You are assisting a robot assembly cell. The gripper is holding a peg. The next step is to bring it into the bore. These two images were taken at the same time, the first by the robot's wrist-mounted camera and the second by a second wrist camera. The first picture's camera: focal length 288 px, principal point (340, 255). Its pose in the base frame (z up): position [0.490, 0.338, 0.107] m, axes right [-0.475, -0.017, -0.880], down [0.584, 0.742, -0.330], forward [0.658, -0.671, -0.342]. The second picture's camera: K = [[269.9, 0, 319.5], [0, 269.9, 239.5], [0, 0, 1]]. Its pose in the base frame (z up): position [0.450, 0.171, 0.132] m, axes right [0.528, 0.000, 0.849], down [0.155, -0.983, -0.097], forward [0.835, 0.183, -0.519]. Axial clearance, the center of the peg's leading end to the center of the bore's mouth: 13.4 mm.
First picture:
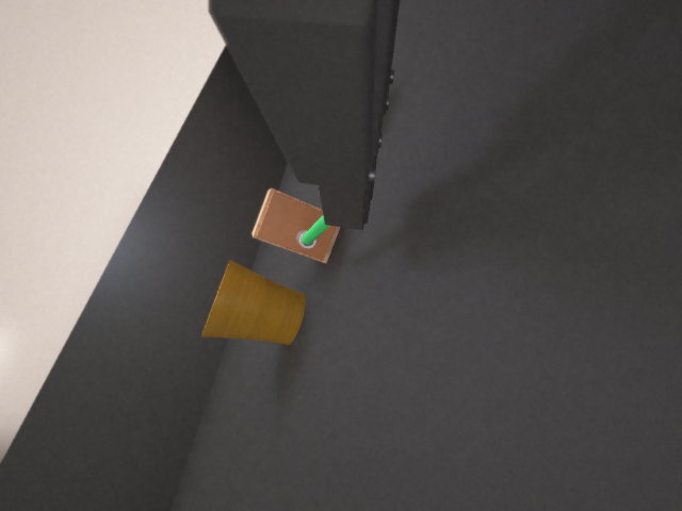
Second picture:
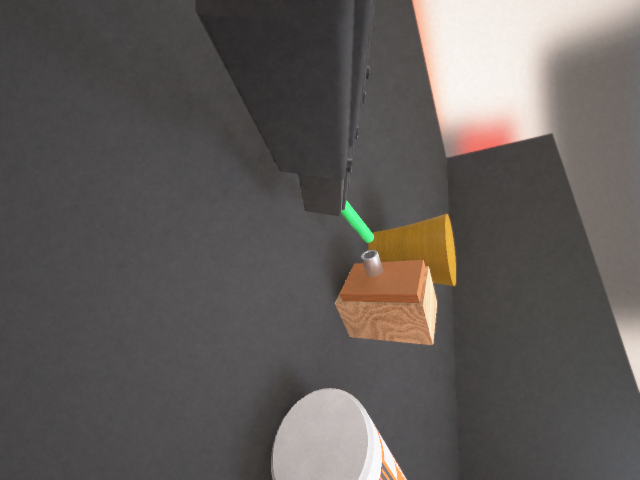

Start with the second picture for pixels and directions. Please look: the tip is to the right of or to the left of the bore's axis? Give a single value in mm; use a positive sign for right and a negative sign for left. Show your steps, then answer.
Tip at (369, 238), bore at (368, 254)
Gap along the axis ≈ 13.4 mm
Pushed straight in, it lands at (374, 254)
Its miss has a component of 5.4 px right
Scale that way ≈ 1.46 px/mm
Offset = 5.4 / 1.46 = 3.7 mm
=> 3.7
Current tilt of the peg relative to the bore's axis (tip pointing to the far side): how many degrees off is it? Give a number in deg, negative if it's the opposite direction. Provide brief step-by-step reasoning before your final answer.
If it were straight, the peg would be seen about 62° from end-on
It's seen about 37° from end-on
Its rear end leans 62 - 37 = 25° to the near side, so its tip points to the far side
=> 25
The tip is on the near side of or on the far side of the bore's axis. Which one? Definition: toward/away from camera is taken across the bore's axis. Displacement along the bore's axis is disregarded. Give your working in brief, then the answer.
The second picture: tip at (369, 238), bore at (368, 254)
The first picture: tip at (306, 239), bore at (308, 240)
Let g be the gap along the axis, d the offset away from the second picture's camera, and s the offset to the right in the second picture
s ≈ 3.7 mm
In the second picture it looks 10.3 mm out along the axis: 0.85 g + 0.52 d - 0.01 s = 10.3
In the first picture it looks 0.2 mm across the axis (down is positive): 0.85 d + 0.53 s = 0.2
Solving: g = 13.4 mm, d = -2.1 mm
=> near side
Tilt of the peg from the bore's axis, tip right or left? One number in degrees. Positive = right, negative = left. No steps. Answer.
13
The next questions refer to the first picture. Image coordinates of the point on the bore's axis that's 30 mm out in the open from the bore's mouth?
(318, 245)
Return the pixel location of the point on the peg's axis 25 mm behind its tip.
(322, 224)
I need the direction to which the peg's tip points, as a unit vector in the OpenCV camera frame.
[-0.46, 0.30, 0.83]
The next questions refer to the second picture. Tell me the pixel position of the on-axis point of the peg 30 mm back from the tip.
(349, 214)
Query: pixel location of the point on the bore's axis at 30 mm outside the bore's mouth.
(356, 217)
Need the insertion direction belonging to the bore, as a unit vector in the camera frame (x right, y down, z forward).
[0.35, 0.83, 0.42]
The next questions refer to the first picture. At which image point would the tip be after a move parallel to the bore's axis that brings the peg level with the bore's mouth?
(303, 237)
